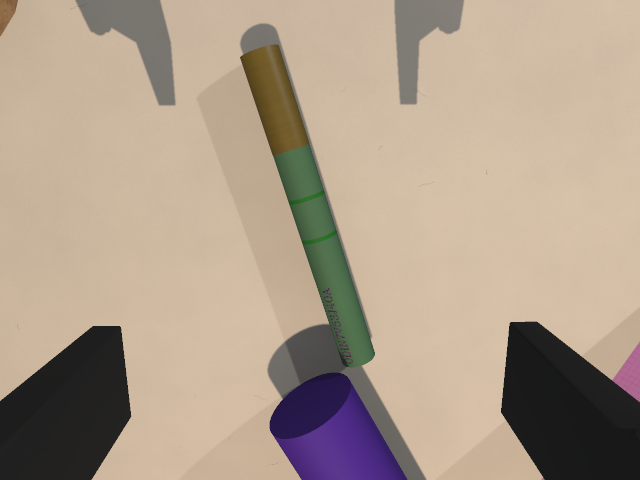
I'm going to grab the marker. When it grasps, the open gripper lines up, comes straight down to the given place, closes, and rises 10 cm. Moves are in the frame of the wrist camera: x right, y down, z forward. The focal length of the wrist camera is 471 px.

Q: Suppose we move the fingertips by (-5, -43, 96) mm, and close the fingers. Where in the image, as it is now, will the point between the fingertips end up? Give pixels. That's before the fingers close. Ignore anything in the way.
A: (306, 212)

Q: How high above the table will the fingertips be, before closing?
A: 5 mm

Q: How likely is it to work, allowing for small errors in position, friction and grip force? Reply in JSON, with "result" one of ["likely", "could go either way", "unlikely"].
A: {"result": "likely"}
